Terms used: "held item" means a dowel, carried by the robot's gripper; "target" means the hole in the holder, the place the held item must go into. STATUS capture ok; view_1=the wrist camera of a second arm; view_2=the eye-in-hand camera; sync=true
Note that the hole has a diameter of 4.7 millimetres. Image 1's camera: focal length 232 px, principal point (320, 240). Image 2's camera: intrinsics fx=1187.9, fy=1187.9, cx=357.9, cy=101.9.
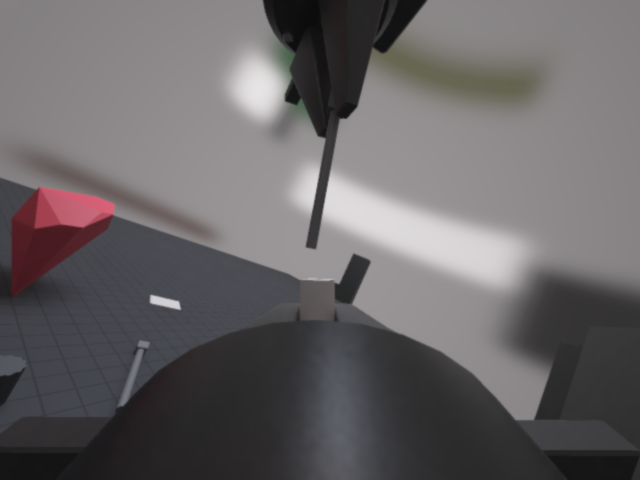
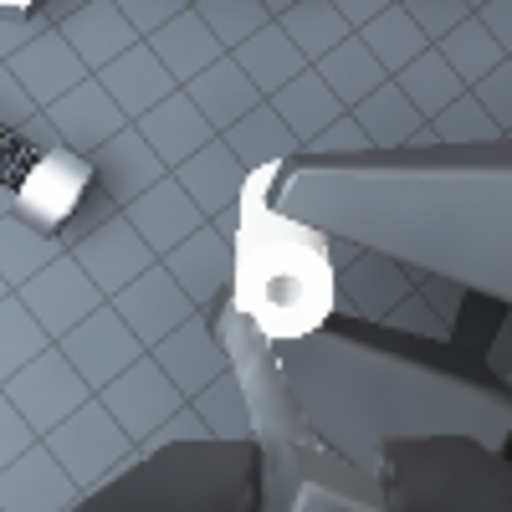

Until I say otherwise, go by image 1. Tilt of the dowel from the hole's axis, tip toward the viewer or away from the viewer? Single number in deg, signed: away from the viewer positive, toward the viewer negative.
2
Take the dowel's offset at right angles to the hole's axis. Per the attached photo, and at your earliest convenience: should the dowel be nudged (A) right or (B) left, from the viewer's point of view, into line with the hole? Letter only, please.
A
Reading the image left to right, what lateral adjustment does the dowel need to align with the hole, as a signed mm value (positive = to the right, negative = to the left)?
+2.7 mm
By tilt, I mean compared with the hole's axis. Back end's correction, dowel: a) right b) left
b
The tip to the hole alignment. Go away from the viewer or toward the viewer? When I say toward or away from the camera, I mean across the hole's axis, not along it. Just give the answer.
toward
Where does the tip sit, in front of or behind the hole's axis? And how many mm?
behind, 4.6 mm
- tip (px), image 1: (310, 248)
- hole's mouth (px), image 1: (317, 279)
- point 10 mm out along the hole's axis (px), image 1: (317, 252)
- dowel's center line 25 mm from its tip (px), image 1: (321, 188)
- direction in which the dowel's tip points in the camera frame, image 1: [-0.18, 0.98, -0.08]
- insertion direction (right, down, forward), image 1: [-0.01, 0.99, -0.12]
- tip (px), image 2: (241, 328)
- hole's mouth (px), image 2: (284, 290)
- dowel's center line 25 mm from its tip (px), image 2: (263, 383)
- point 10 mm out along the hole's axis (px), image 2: (285, 316)
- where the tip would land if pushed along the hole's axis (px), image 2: (243, 295)
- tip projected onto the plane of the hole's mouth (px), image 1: (310, 278)
